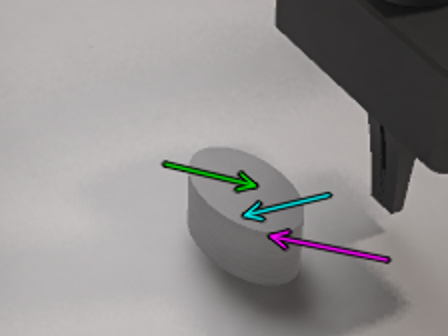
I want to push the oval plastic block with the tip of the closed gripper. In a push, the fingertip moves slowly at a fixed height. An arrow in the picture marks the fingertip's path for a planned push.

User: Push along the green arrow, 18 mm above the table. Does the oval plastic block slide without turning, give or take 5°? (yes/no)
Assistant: no
